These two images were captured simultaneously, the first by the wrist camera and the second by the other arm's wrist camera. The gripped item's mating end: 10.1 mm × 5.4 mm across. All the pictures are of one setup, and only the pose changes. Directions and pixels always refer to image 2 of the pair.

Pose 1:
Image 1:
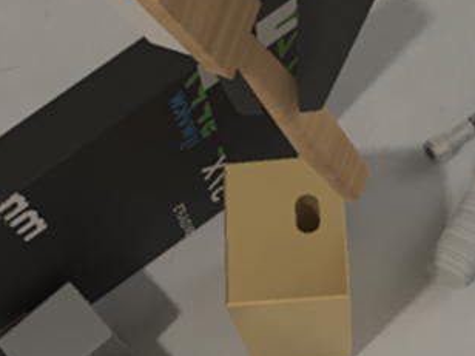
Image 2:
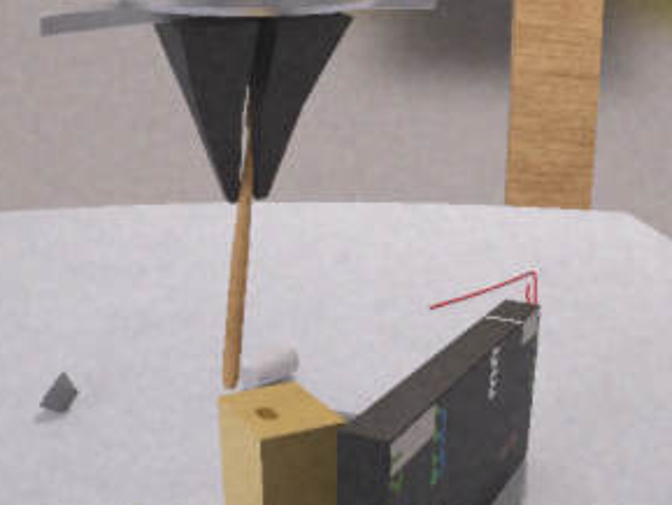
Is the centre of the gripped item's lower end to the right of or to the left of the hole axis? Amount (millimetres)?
12.2 mm left
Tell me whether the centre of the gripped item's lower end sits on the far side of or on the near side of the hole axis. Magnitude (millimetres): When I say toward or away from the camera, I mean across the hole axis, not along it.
5.2 mm to the near side
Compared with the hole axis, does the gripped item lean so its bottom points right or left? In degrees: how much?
7° left
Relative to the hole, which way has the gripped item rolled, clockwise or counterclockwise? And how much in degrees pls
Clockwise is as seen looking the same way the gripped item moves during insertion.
28° clockwise

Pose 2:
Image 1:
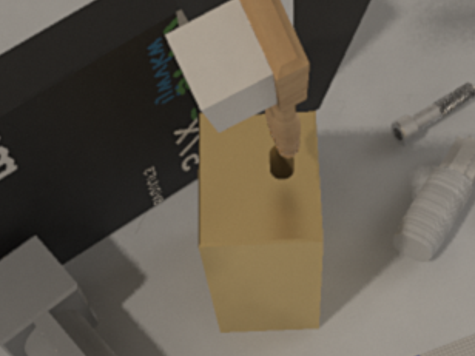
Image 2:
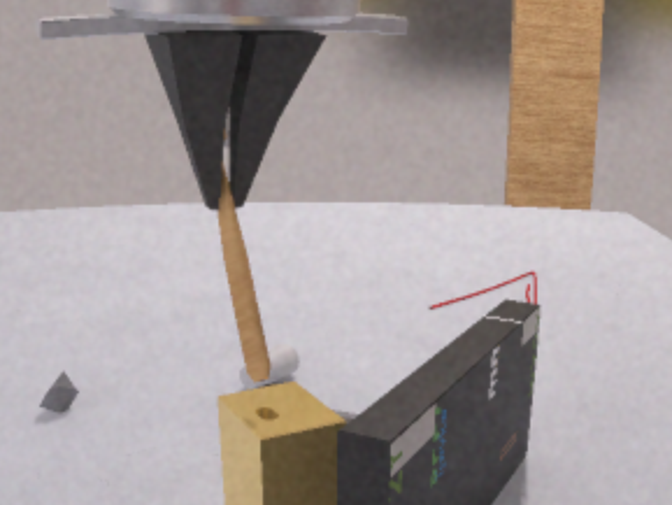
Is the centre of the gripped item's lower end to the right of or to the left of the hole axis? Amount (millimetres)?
1.5 mm left
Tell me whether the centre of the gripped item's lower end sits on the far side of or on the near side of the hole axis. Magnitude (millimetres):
1.3 mm to the far side
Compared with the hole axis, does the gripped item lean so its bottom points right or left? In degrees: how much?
10° right
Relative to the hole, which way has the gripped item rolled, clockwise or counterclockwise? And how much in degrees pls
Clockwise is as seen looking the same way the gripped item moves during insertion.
23° counterclockwise

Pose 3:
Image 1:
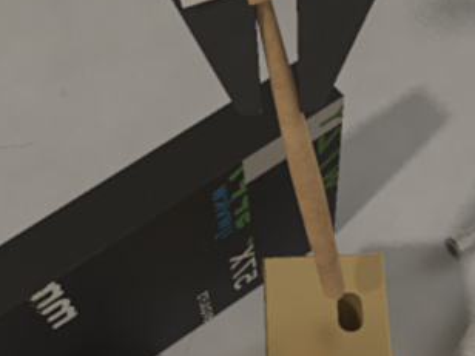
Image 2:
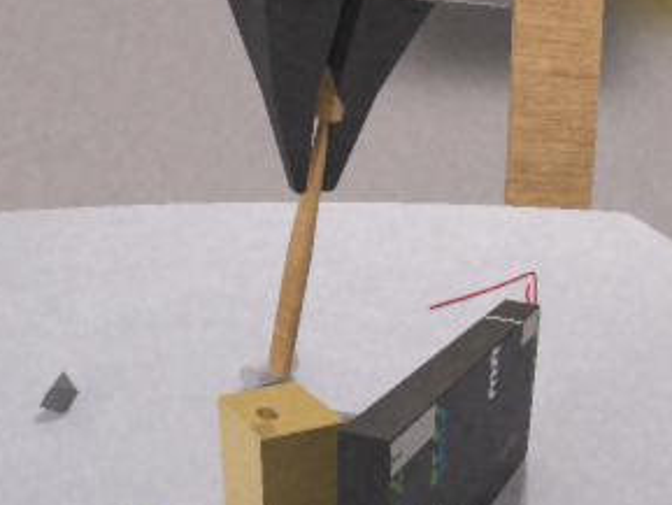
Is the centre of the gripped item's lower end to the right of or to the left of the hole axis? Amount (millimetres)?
4.3 mm right
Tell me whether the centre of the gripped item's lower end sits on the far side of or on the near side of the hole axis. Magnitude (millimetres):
1.7 mm to the far side
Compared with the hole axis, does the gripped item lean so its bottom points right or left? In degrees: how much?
10° left
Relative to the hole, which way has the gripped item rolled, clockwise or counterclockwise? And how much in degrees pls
10° counterclockwise

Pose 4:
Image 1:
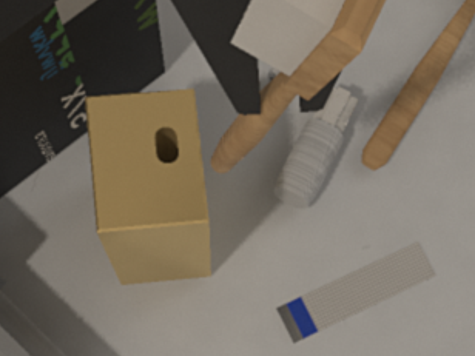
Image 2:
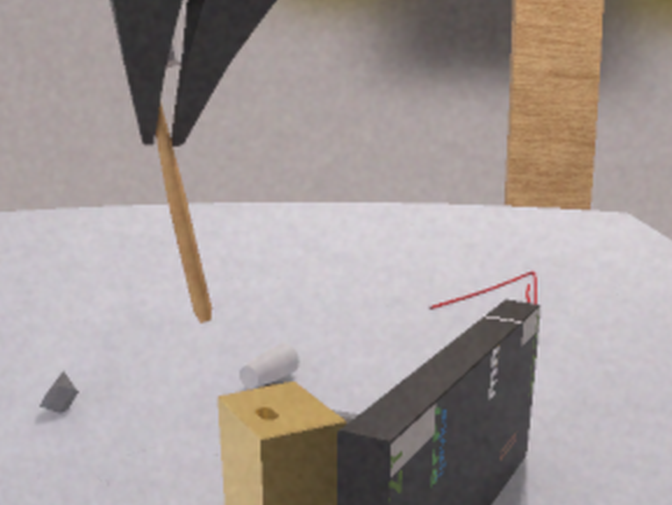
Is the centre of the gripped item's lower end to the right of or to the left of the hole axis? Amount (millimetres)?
19.6 mm left
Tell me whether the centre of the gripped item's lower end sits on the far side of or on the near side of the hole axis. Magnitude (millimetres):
12.2 mm to the far side
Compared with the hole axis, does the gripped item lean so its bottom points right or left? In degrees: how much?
11° right
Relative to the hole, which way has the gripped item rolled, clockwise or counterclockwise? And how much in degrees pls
31° clockwise

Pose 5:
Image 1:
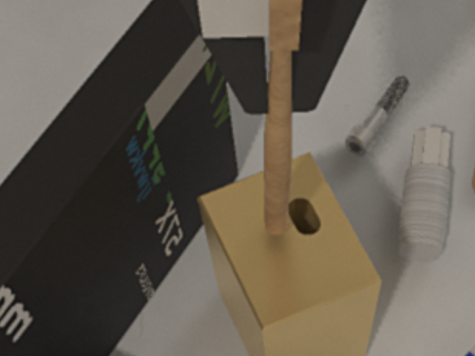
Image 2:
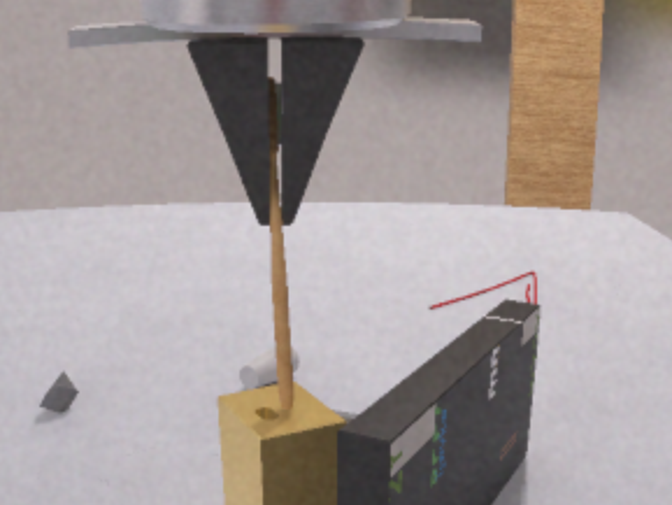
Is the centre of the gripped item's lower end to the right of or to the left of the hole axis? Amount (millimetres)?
7.1 mm right
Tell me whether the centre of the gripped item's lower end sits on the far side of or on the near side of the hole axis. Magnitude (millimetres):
1.6 mm to the far side
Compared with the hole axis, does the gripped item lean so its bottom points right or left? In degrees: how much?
2° right
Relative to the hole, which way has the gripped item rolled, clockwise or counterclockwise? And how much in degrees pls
22° clockwise

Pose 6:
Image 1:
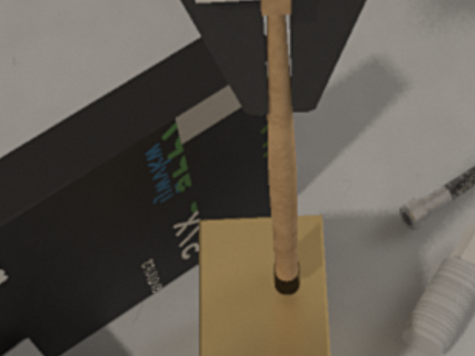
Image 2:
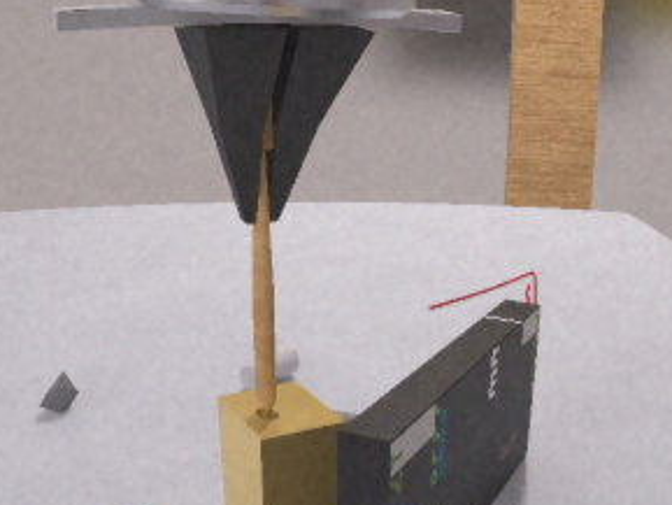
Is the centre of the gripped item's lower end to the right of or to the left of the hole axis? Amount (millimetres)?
0.0 mm
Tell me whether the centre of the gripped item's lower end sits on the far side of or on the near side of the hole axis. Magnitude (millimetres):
0.0 mm
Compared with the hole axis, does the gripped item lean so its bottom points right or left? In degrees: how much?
0°
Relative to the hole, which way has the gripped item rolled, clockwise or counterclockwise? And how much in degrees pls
0°
